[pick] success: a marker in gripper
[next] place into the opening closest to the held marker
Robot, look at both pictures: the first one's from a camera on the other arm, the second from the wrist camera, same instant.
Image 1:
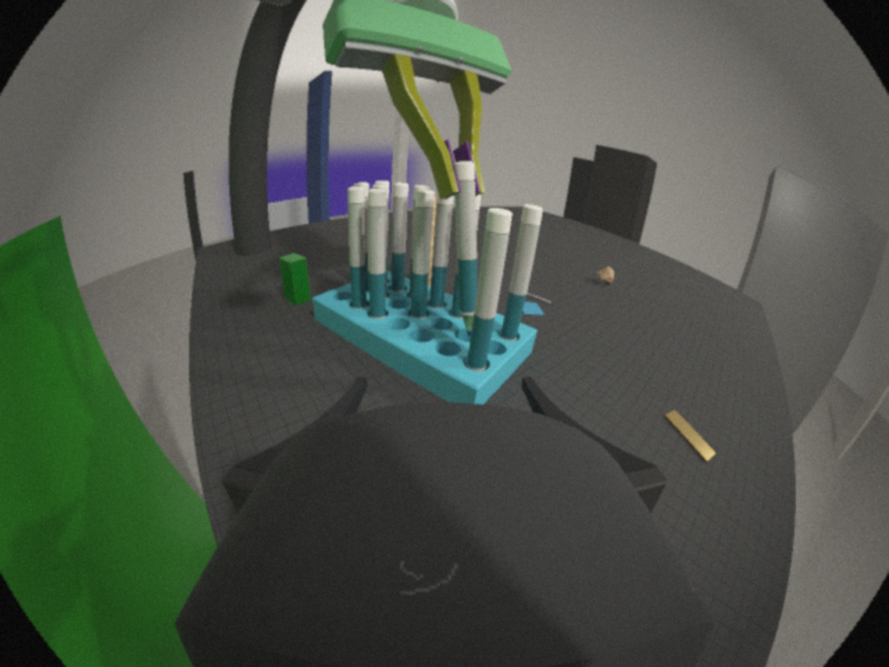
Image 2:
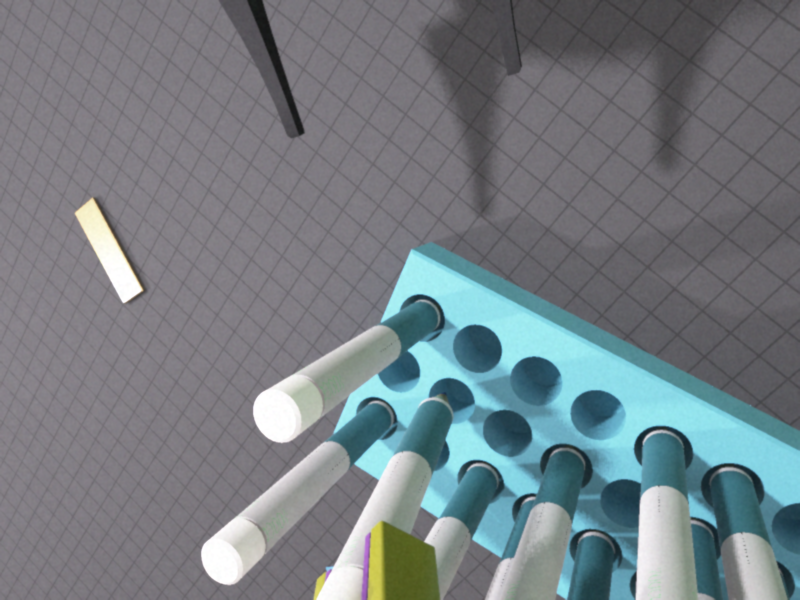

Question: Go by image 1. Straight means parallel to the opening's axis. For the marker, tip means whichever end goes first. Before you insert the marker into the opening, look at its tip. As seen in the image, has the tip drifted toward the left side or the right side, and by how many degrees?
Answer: The right side, 8 degrees
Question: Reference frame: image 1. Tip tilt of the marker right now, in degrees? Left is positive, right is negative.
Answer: -8°
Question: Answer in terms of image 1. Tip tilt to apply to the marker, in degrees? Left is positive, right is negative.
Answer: +8°
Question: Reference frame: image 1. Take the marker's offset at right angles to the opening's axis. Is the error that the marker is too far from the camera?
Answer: No
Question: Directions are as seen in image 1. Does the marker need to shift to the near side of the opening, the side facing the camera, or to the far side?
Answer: far
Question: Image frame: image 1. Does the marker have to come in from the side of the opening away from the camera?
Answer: No
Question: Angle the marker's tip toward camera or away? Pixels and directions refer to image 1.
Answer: away
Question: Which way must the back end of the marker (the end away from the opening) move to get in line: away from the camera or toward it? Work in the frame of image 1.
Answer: Toward it
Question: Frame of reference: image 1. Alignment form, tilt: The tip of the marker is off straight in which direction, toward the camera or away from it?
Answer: The tip is off straight by 2° toward the camera.
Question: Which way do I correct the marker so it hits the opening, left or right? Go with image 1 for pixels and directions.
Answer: left
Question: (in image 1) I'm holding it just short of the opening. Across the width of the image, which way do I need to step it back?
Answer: To the left.
